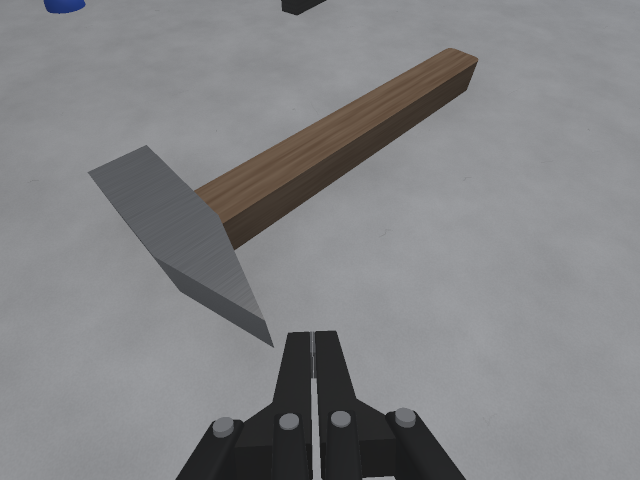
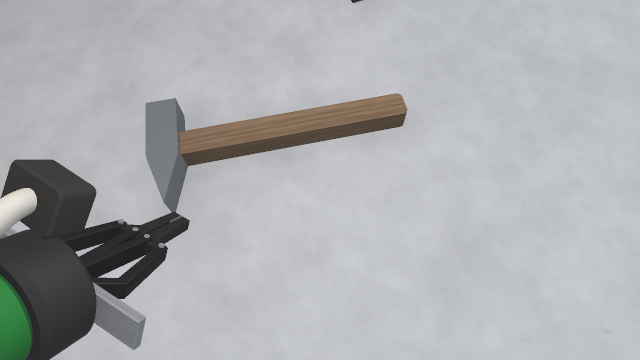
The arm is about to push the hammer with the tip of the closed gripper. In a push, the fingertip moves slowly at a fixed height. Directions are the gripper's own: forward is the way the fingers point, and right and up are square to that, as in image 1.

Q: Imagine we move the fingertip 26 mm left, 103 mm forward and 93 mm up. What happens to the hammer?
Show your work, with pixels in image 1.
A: The push goes from (312, 343) to (263, 126).
In image 1, it goes mostly up.
The center of mass is at (204, 215).
The push's line passes right of the center of mass.
Pushing up, right of the center of mass, turns it counterclockwise.
Answer: It slides, and turns counterclockwise by about 40° (seen from above).

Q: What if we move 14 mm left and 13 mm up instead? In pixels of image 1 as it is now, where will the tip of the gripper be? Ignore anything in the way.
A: (273, 314)

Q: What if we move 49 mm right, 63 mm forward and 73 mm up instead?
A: (398, 153)
